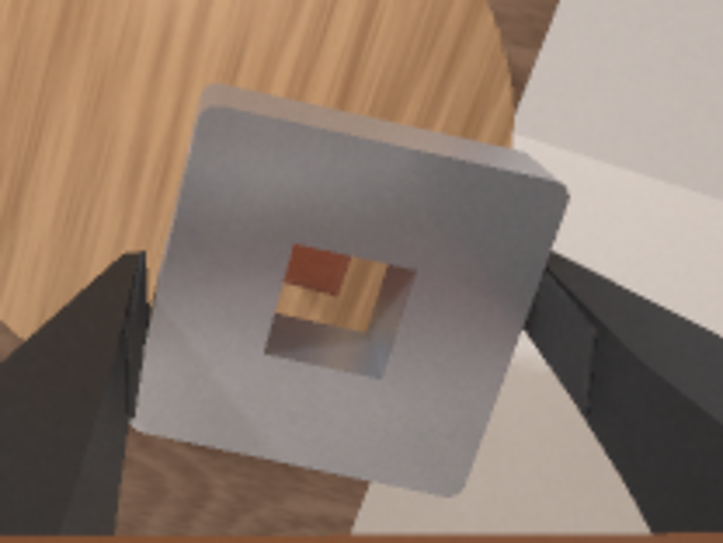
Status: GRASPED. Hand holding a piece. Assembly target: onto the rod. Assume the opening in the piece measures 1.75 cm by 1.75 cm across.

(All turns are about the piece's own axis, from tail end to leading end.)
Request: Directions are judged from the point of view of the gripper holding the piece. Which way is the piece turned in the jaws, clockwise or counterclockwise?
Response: clockwise
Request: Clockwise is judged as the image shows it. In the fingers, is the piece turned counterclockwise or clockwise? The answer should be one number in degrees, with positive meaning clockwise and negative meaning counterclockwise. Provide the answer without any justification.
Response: 15
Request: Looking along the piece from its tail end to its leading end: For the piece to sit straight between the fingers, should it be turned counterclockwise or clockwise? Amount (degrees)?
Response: 15° counterclockwise
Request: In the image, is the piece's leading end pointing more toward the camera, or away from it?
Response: away
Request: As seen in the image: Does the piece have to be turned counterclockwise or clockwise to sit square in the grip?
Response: counterclockwise
